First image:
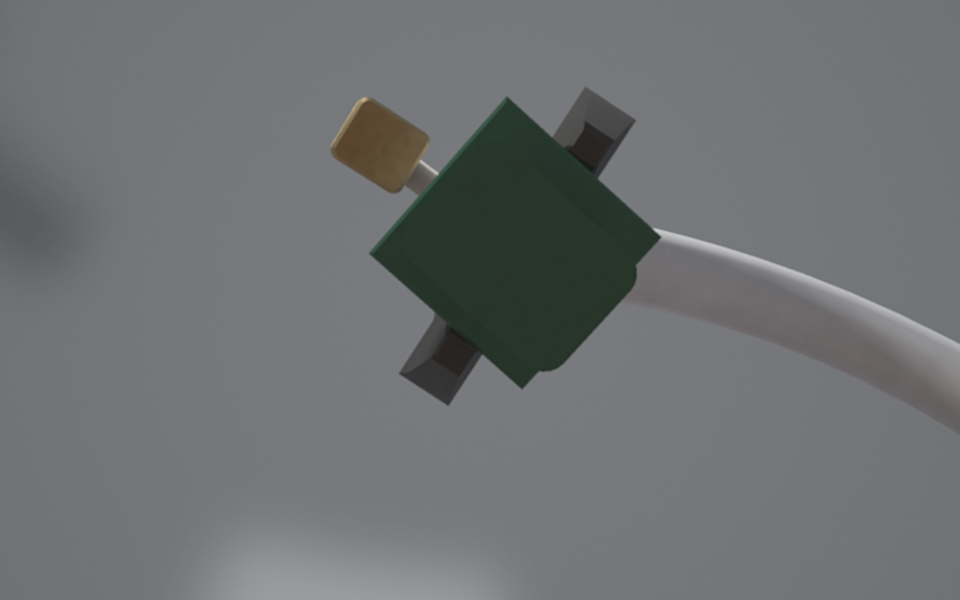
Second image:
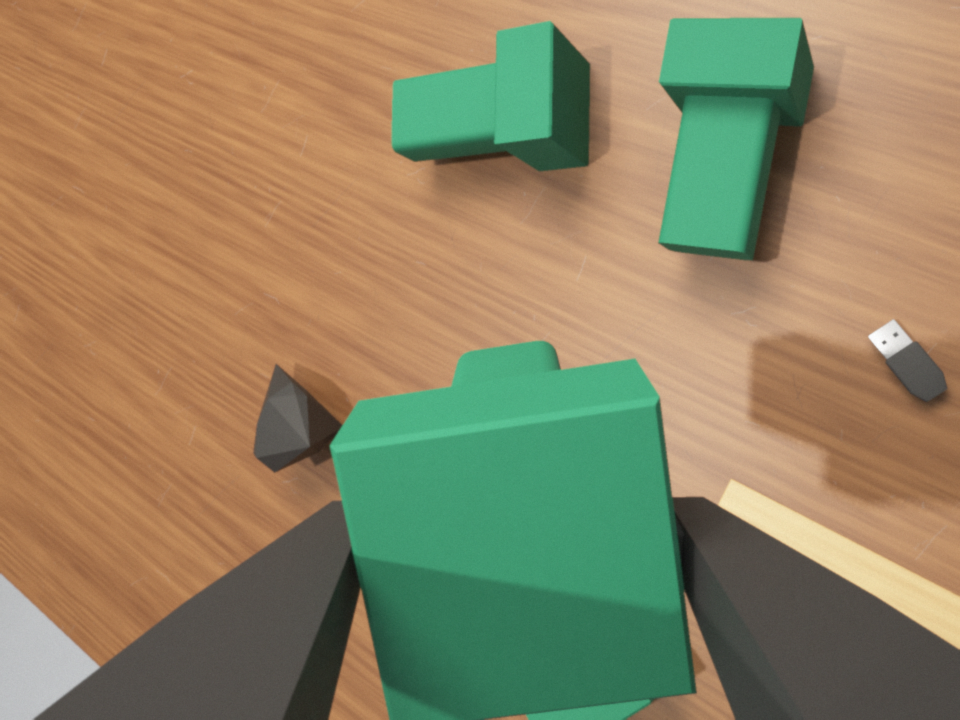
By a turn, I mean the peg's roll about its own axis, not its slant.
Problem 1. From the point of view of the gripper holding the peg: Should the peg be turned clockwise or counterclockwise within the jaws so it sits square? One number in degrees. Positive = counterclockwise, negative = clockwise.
-9
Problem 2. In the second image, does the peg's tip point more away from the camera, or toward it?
away
